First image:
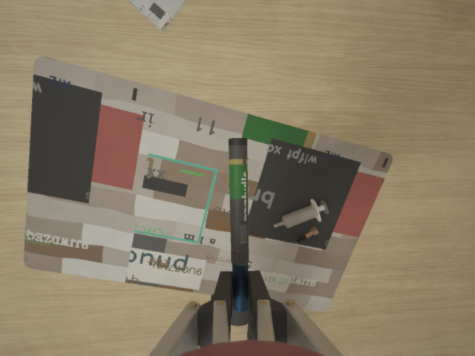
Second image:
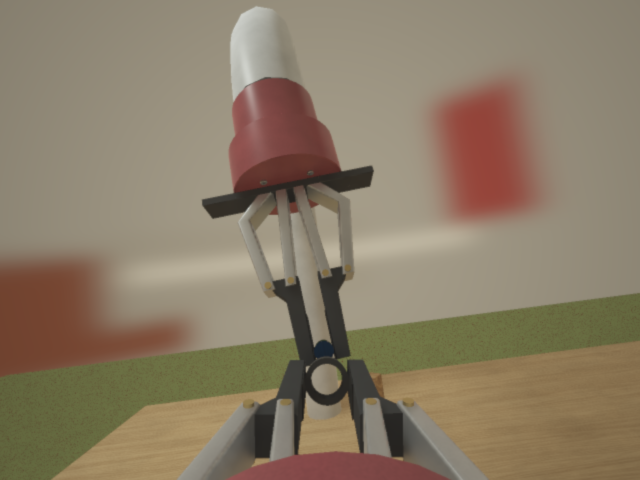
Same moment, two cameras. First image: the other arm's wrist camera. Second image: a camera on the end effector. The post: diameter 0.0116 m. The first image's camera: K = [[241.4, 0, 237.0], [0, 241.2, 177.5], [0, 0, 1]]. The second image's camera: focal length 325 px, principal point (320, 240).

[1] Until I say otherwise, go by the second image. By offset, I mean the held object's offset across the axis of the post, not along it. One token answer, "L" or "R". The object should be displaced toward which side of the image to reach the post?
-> L
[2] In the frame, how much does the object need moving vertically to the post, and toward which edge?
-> 14 mm, toward the top edge
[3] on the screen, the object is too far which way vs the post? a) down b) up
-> a
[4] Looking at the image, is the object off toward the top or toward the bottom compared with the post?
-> It's off toward the bottom of the image.
